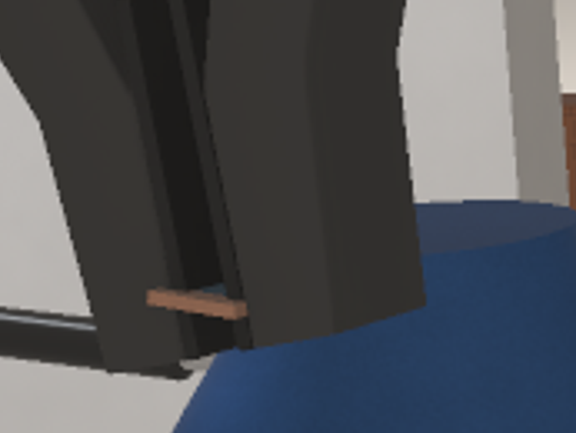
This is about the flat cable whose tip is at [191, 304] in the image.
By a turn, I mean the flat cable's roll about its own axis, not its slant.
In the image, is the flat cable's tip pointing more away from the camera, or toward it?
Toward
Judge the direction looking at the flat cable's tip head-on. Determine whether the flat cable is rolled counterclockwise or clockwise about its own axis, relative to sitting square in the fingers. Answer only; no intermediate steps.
Clockwise
